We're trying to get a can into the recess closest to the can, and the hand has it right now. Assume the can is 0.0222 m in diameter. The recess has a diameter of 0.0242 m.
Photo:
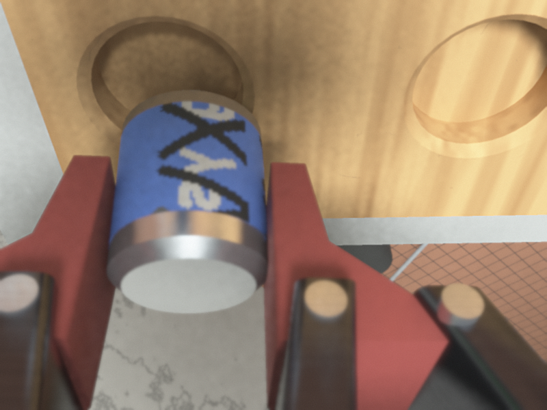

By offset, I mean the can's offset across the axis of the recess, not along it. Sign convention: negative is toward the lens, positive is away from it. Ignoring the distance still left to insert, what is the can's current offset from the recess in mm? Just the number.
4.1
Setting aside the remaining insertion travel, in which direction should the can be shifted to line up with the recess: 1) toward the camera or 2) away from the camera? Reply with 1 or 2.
1
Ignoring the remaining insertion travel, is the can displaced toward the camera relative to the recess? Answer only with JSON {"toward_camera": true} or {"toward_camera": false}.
{"toward_camera": false}
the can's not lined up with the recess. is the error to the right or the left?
to the right
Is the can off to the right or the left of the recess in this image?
The right
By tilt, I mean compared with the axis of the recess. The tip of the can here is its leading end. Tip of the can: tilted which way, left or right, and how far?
4° to the left
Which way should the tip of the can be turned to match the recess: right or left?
Right
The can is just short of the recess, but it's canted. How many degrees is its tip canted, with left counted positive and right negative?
+4°
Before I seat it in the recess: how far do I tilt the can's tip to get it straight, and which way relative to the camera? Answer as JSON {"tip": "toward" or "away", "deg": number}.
{"tip": "away", "deg": 10}
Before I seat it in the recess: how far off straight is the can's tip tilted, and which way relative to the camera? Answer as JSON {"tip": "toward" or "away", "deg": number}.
{"tip": "toward", "deg": 10}
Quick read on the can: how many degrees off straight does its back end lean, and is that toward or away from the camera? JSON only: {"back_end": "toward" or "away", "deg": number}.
{"back_end": "away", "deg": 10}
